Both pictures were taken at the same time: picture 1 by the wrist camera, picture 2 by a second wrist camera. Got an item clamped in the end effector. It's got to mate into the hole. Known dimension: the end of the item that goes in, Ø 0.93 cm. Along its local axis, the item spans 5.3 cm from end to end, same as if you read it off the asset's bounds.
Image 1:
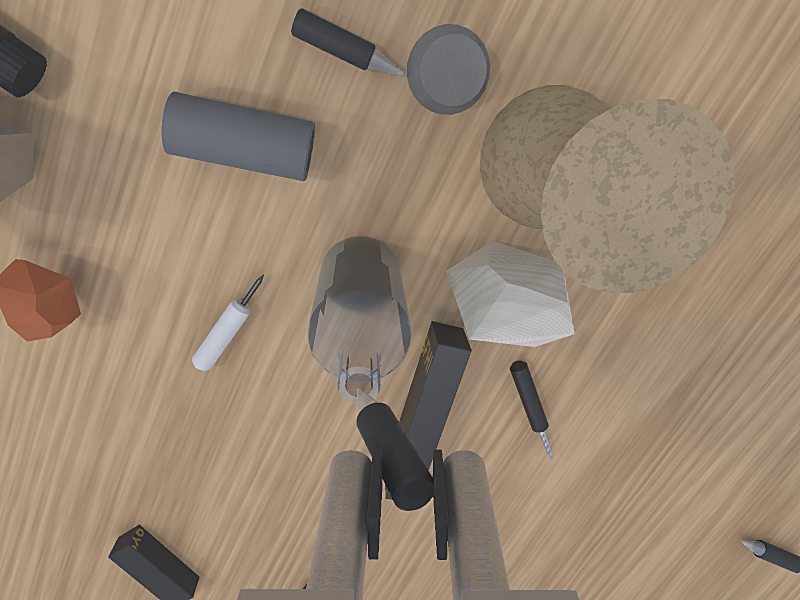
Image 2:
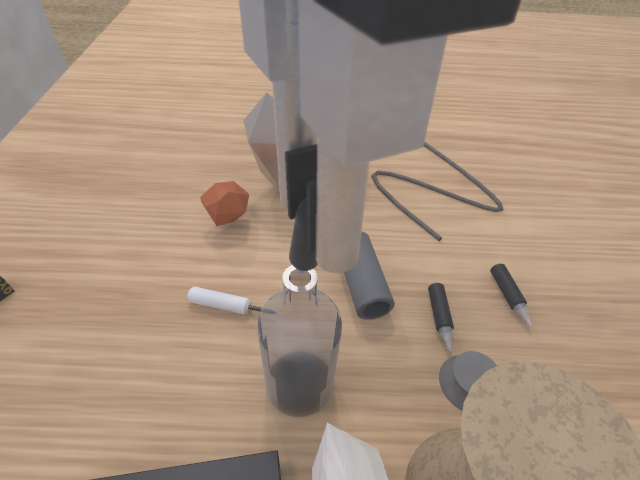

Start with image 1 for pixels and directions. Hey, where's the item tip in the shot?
(358, 390)
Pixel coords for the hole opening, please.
(359, 385)
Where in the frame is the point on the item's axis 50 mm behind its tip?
(412, 487)
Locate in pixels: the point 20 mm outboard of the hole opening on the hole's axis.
(358, 418)
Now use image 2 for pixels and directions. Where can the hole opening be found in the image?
(300, 277)
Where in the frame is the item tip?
(300, 272)
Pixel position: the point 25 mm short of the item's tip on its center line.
(306, 248)
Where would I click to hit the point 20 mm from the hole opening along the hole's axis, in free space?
(300, 247)
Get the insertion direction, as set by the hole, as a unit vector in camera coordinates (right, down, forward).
[-0.04, 0.66, 0.75]
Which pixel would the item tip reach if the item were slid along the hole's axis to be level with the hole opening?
(300, 277)
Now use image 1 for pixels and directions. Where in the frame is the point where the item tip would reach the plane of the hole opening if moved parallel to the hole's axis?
(359, 385)
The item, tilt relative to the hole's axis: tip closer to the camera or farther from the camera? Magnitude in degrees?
Closer, 1°
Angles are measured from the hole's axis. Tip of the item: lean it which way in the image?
Right
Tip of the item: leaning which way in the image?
Left
